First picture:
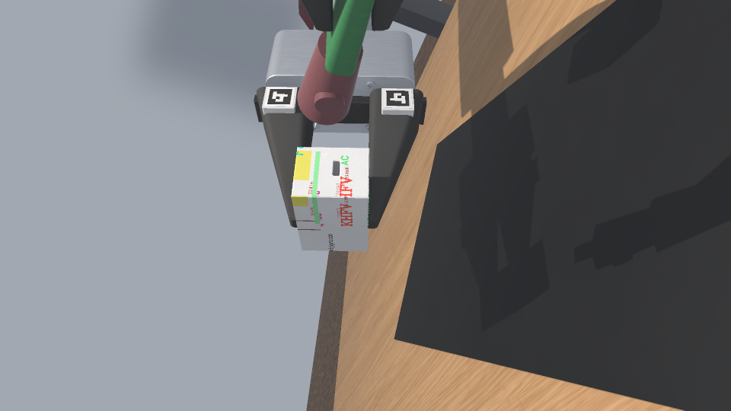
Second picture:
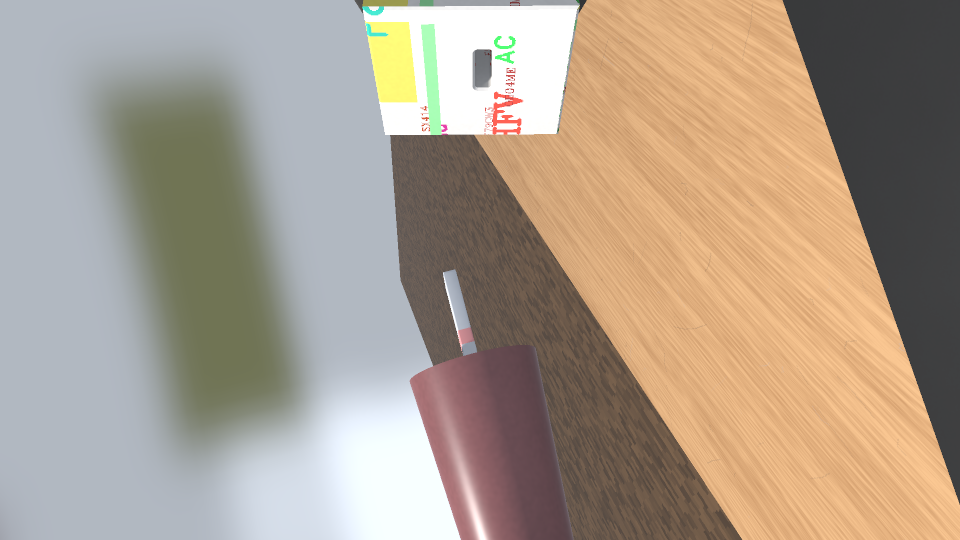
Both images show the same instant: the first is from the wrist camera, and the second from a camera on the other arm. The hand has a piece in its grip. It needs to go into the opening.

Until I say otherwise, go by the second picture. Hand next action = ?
Tilt the piece's rear end 14° to the left and 12° nearer to the camera, pivoting on its tip. Turn it 2° clockwise, as seen from its rear end. Move the piece 5 mm to the right and 7 mm nearer to the camera. Then guide it straight in.
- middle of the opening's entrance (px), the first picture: (336,167)
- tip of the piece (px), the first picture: (317,120)
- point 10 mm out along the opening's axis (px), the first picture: (335,153)
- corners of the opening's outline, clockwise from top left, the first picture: (333,160), (340,160), (339,175), (332,175)
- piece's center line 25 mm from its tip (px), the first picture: (330,80)
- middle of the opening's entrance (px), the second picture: (483,70)
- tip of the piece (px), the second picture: (450,277)
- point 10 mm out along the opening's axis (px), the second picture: (484,114)
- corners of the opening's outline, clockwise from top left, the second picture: (474,51), (492,50), (491,89), (474,89)
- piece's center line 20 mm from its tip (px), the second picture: (484,410)
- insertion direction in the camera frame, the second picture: [0.00, -0.86, 0.51]
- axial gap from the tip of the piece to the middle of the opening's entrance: 36 mm
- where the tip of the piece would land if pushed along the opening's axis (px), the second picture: (452,101)
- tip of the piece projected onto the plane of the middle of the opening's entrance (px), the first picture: (323,180)

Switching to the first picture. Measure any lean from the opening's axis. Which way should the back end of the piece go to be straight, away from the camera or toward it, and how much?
Away from the camera, 14 degrees.

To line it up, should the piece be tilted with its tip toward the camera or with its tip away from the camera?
Tilt it 14° with its tip toward the camera.
